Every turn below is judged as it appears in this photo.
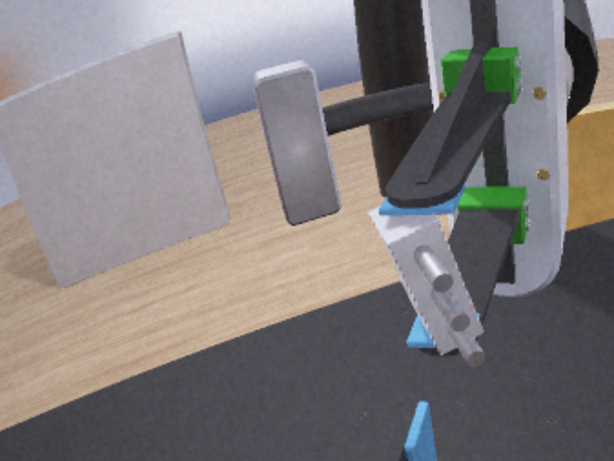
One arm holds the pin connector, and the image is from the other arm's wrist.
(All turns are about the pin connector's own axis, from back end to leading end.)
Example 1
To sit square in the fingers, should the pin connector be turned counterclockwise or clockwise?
Clockwise
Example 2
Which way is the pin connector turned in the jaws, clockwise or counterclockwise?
Counterclockwise
